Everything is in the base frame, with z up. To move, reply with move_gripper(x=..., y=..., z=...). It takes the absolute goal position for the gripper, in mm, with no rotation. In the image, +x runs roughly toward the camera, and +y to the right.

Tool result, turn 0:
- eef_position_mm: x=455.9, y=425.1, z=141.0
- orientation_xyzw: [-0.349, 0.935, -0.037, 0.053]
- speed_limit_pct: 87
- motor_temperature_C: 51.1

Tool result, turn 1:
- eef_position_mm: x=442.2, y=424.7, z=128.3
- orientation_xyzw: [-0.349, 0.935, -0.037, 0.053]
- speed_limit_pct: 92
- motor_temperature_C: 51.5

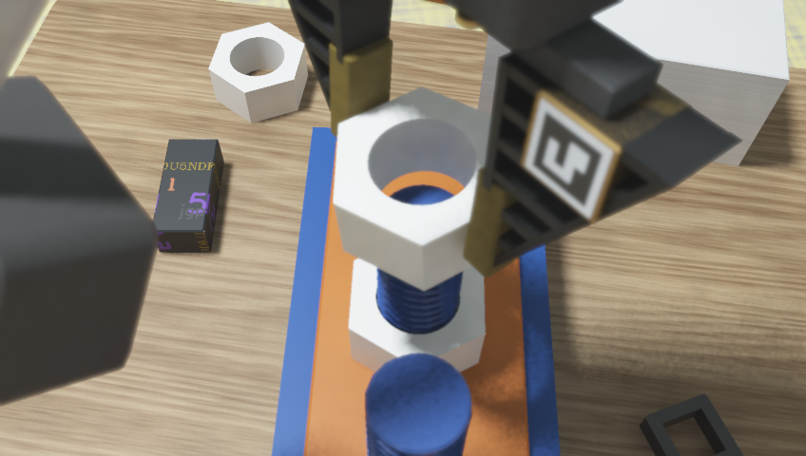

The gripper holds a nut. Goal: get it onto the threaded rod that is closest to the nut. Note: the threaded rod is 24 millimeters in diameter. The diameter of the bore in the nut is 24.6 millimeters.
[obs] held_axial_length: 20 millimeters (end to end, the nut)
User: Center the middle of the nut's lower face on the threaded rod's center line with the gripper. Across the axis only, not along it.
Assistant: move_gripper(x=442.2, y=424.7, z=128.3)
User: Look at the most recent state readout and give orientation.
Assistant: [-0.349, 0.935, -0.037, 0.053]
